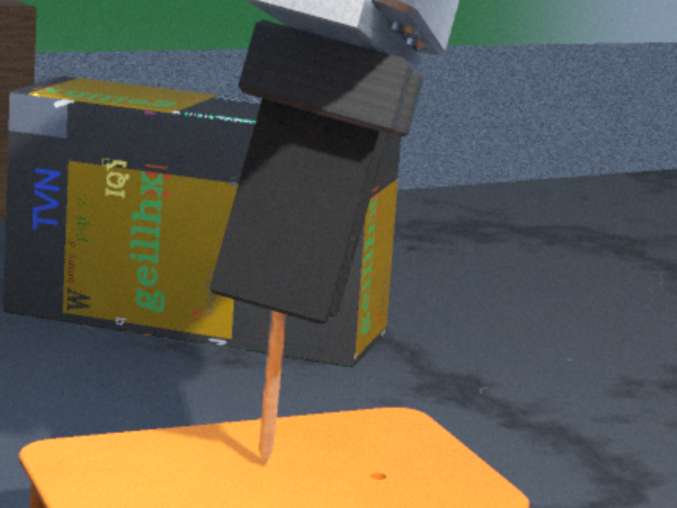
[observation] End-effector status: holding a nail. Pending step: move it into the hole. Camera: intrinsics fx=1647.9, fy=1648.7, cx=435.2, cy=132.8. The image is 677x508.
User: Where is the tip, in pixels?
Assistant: (264, 465)

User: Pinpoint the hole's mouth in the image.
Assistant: (378, 476)

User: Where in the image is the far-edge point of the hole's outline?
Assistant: (378, 472)

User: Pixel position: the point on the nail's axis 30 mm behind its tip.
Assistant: (274, 354)

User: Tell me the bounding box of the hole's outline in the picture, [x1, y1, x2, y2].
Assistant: [369, 472, 386, 479]

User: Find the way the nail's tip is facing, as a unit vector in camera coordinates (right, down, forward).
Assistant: [-0.12, 0.85, 0.51]

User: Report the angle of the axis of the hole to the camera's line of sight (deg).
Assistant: 67.3°

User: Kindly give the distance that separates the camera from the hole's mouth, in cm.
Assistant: 35.5 cm

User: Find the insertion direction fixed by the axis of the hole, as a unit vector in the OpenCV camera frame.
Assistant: [-0.08, 0.98, 0.19]

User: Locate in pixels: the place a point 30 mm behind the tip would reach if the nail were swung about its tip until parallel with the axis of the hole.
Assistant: (273, 329)

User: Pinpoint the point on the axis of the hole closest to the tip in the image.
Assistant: (378, 475)

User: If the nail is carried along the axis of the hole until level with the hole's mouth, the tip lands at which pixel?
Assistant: (264, 466)

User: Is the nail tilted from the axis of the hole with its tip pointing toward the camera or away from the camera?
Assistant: Away

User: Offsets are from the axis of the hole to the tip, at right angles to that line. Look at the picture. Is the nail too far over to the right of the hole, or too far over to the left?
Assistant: left

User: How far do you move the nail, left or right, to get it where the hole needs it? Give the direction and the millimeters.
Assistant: 24.0 mm right

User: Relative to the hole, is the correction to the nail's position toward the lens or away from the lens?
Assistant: Toward the lens

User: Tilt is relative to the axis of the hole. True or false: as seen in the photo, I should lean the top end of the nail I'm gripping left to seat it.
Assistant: True

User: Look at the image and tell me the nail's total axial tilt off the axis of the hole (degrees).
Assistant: 20.3°
